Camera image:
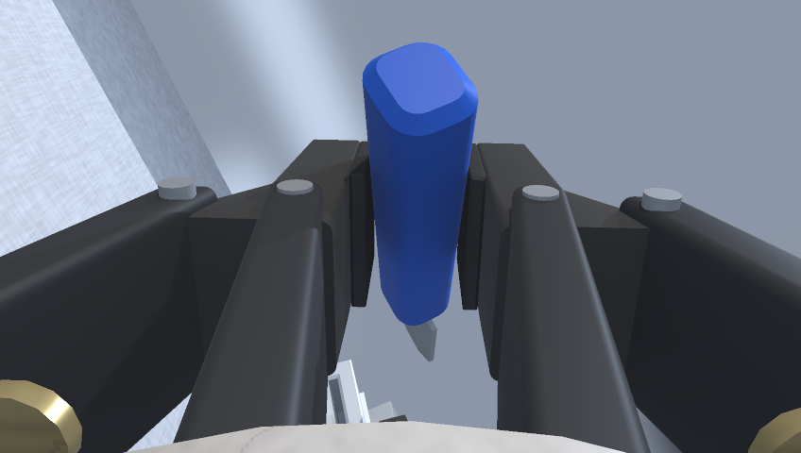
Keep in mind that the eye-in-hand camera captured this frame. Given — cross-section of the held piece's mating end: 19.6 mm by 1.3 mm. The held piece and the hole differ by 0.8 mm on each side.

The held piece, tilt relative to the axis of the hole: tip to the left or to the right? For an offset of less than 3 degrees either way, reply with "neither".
neither

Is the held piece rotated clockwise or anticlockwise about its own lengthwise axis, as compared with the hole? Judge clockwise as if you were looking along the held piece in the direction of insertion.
Anticlockwise

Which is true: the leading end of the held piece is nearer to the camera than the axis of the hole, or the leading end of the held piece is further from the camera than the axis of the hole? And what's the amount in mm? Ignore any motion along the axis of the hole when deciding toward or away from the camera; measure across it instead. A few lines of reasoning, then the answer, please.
Tip at [413, 339], hole at [338, 408]
Gap along the axis ≈ 13.9 mm
Pushed straight in, it lands at [416, 368]
Its miss has a component of 22.6 px further from the camera
Scale that way ≈ 3.02 px/mm
Offset = 22.6 / 3.02 = 7.5 mm
Answer: Further, 7.5 mm

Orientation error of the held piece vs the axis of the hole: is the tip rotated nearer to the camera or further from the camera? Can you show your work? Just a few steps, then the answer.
Tip at [413, 339]
50 mm back along its center line: [415, 258]
If it were straight, that would be at [397, 204]
The difference has a component of 49.3 px nearer to the camera
At about 3.23 px/mm, that's 49.3 / 3.23 = 15.3 mm
Its tail end leans asin(15.3 / 50) = 18° that way, so its tip points further from the camera
Answer: Further

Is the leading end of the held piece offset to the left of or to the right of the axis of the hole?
Right

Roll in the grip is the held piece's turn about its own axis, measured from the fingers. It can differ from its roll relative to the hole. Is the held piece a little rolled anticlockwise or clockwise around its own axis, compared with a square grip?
Anticlockwise

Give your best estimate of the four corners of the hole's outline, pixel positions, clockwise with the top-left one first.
[327, 378], [337, 376], [349, 441], [339, 444]

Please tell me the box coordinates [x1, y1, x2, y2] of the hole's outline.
[327, 376, 349, 444]

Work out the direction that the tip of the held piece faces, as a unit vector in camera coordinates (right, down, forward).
[0.01, 0.49, 0.87]
